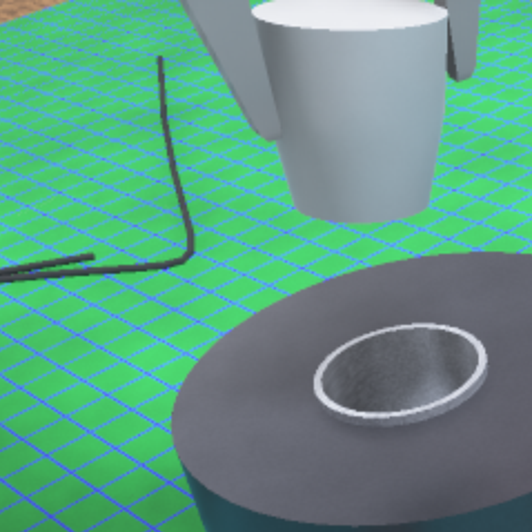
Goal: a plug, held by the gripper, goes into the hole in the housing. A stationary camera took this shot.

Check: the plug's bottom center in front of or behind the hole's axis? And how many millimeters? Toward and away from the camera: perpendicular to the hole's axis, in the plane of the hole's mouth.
1.1 mm behind
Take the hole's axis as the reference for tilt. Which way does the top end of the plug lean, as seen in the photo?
Right
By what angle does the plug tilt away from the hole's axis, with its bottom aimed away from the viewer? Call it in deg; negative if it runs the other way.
-6
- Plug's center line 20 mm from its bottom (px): (355, 90)
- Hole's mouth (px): (400, 368)
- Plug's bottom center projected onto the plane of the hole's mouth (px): (399, 365)
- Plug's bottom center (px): (361, 202)
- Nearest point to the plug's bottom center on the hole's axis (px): (362, 204)
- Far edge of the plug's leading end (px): (356, 183)
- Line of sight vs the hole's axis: 60°
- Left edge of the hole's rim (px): (321, 384)
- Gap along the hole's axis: 35.2 mm
